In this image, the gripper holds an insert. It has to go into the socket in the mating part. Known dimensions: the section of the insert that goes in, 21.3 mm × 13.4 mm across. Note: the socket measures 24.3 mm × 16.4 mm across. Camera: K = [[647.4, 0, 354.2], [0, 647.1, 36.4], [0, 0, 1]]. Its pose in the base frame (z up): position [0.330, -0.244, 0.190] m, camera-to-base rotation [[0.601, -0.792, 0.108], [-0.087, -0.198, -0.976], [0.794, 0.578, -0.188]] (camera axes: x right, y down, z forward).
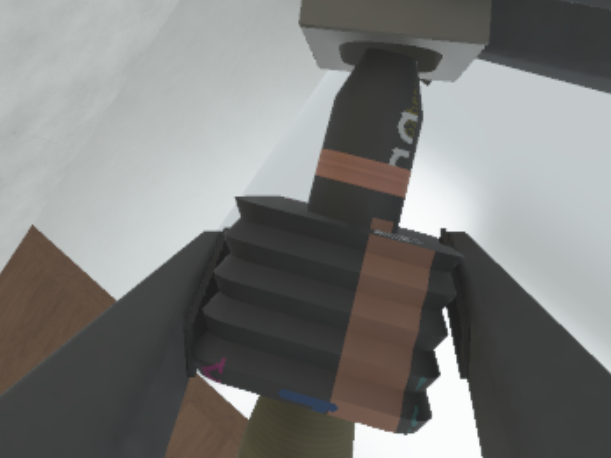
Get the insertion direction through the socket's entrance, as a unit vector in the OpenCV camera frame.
[0.11, -0.97, 0.22]
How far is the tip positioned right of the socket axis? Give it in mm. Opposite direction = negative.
0.3
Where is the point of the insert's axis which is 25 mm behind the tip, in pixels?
[352, 219]
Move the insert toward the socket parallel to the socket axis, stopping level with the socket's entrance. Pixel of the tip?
[391, 53]
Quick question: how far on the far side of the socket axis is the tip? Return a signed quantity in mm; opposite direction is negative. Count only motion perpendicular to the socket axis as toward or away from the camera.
-4.2
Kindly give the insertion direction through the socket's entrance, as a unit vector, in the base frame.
[0.85, -0.03, -0.52]
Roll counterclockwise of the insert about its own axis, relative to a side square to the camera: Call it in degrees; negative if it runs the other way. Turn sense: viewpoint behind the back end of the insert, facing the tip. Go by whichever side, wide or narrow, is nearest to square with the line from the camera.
1
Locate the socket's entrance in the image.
[389, 58]
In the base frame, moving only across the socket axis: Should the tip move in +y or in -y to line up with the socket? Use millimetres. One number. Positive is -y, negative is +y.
4.2
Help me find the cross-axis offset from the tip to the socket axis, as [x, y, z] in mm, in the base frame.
[-0.4, -4.2, -0.4]
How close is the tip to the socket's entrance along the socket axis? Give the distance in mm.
1.0 mm
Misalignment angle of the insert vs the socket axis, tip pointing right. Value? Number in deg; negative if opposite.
8
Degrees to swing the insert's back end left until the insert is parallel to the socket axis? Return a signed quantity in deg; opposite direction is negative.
-8
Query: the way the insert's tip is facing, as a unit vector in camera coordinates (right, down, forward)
[0.24, -0.94, 0.22]
